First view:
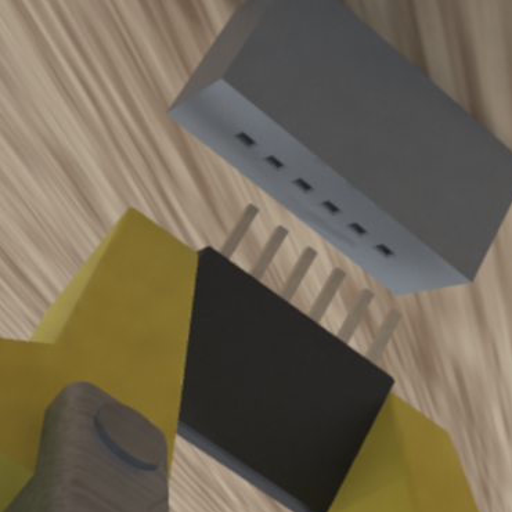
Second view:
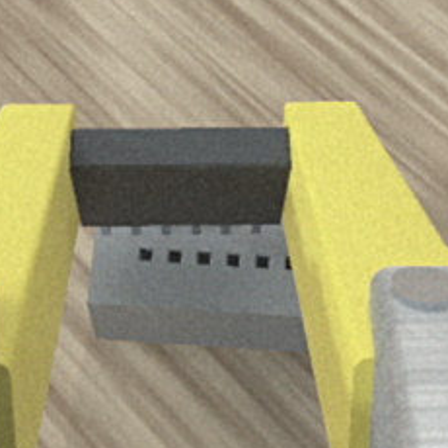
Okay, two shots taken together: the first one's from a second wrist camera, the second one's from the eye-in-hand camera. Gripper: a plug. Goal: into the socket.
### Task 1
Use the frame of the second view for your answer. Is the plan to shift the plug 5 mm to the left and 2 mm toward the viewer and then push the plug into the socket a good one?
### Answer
Not yet. That move goes the wrong way. Turn the plug 4° clockwise, as seen from its tail end. Move the plug 5 mm to the right and 2 mm toward the viewer. Then slide it straight in.
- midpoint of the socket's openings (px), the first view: (316, 197)
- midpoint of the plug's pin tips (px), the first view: (325, 260)
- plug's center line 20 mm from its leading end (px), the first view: (222, 442)
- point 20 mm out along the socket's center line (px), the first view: (211, 376)
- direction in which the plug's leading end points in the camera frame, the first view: [0.48, -0.79, 0.37]
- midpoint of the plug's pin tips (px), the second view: (181, 230)
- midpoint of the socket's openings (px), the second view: (218, 258)
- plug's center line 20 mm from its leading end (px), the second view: (180, 152)
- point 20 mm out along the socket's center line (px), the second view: (224, 186)
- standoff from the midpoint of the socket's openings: 4 mm
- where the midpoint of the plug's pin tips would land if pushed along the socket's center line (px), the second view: (181, 243)
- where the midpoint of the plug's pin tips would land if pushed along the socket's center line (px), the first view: (343, 228)
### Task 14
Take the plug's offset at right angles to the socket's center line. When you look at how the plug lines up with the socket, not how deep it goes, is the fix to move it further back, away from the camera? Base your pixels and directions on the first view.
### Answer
No
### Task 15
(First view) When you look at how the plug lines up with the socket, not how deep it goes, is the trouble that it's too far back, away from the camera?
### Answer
Yes
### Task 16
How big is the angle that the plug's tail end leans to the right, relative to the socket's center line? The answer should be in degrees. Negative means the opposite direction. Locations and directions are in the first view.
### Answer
0
